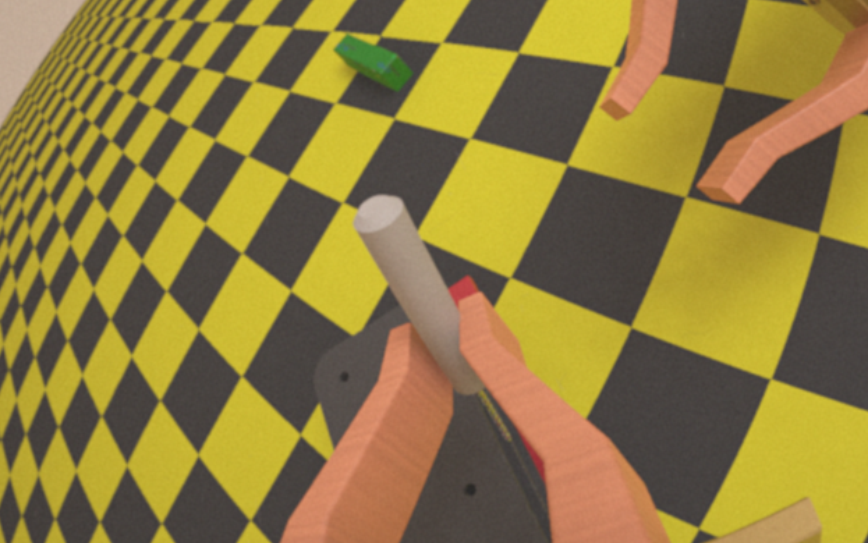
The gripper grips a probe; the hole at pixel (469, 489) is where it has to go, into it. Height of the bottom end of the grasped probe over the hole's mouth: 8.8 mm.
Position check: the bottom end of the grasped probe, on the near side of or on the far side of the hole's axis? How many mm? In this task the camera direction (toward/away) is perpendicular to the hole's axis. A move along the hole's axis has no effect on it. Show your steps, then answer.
Tip at [510, 441], hole at [469, 489]
Gap along the axis ≈ 8.8 mm
Pushed straight in, it lands at [520, 442]
Its miss has a component of 48.3 px to the near side
Scale that way ≈ 2.8 px/mm
Offset = 48.3 / 2.8 = 17.2 mm
=> near side, 17.2 mm
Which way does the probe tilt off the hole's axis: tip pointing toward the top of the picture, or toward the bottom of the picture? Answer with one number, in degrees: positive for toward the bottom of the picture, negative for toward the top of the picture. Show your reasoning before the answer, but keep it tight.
Tip at [510, 441]
50 mm back along its center line: [457, 353]
If it were straight, that would be at [430, 429]
The difference has a component of 78.2 px toward the top of the picture
At about 3.99 px/mm, that's 78.2 / 3.99 = 19.6 mm
Its tail end leans asin(19.6 / 50) = 23° that way, so its tip points toward the bottom of the picture
=> 23
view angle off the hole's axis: 26 degrees
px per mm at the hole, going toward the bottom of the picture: 2.8
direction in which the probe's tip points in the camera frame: [0.34, 0.81, 0.47]
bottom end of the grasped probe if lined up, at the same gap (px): [457, 490]
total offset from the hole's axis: 24.2 mm
